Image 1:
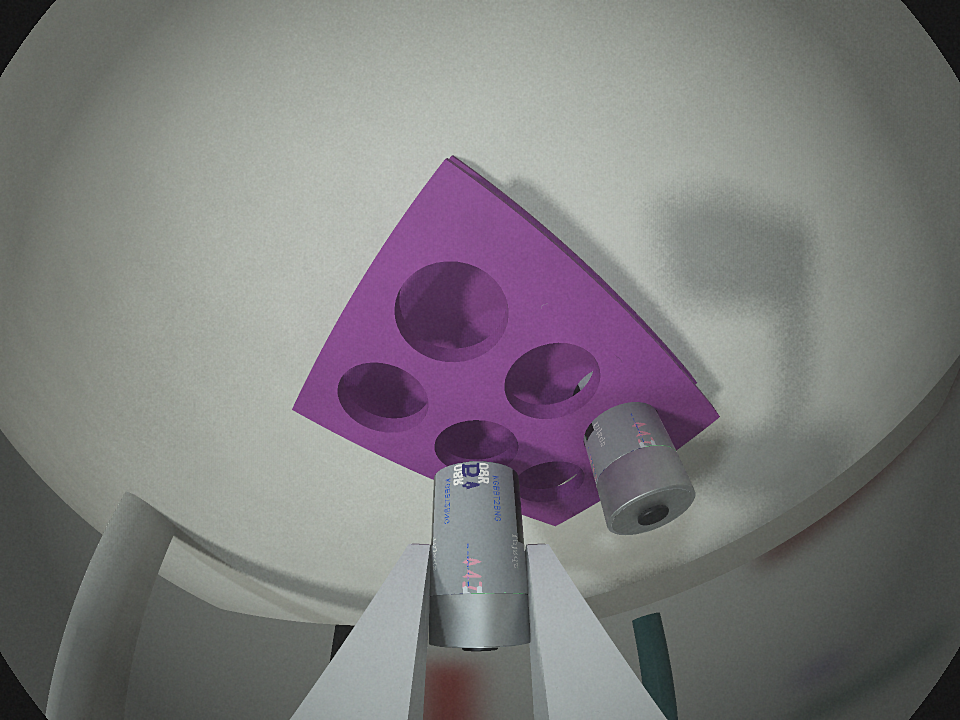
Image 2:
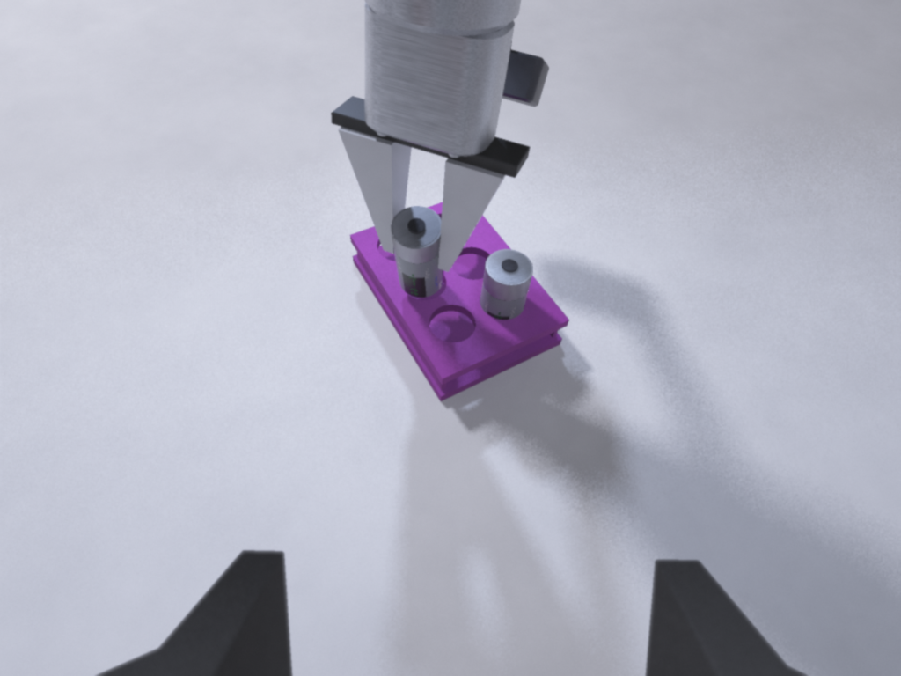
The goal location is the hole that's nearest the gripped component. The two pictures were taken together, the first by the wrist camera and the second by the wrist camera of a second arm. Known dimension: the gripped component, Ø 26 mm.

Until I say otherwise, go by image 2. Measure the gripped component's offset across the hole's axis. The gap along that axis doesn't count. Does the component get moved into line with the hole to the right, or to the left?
right
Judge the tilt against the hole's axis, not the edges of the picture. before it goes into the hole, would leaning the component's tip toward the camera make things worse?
no
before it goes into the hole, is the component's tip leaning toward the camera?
no
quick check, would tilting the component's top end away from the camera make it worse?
no
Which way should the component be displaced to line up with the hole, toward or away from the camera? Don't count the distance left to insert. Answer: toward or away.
away
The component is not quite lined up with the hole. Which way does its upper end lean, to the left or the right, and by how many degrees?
To the left, 3°
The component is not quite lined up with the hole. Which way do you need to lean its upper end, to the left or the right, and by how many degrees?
To the right, 3°
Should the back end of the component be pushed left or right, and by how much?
Right, 3°
